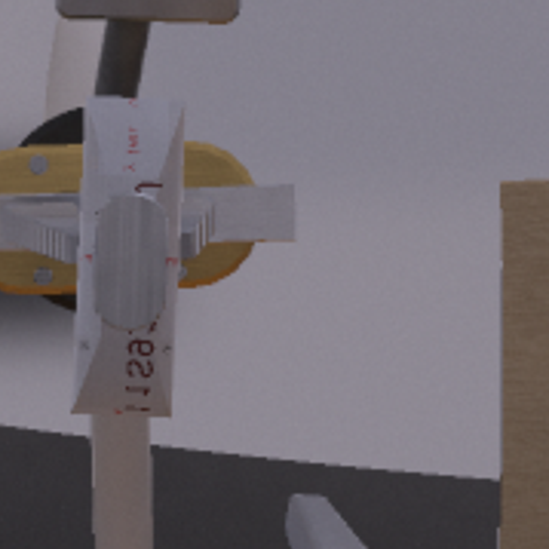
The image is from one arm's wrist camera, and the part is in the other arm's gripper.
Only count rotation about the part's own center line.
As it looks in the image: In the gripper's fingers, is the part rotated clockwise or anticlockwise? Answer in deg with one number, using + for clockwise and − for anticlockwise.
+4.7
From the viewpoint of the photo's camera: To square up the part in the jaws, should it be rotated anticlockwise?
yes
